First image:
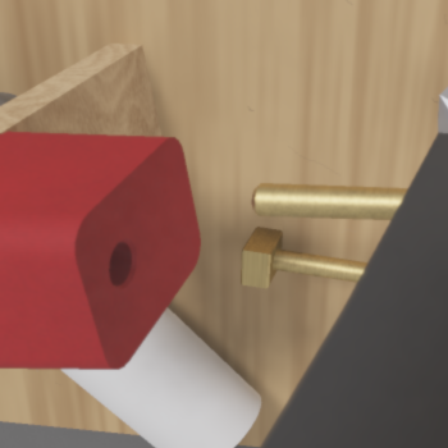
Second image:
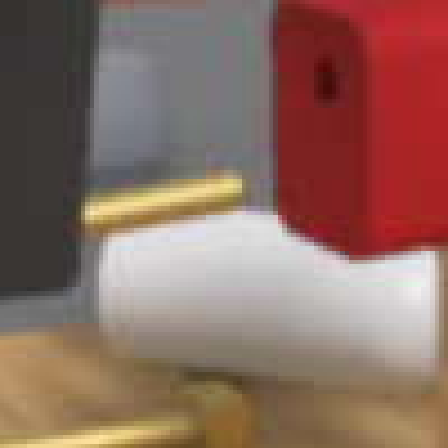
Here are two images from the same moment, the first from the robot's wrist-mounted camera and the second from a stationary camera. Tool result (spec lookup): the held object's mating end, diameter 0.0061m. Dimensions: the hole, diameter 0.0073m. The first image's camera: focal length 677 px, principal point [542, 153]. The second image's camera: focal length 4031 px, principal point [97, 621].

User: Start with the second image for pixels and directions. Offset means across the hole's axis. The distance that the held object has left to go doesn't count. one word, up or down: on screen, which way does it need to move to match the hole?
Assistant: up

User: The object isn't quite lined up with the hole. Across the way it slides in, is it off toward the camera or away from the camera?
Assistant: toward

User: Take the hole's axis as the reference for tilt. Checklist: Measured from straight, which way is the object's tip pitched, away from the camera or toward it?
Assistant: The tip is pitched 1.8° toward the camera.

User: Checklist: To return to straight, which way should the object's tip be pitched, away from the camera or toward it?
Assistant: The tip should be pitched 1.8° away from the camera.
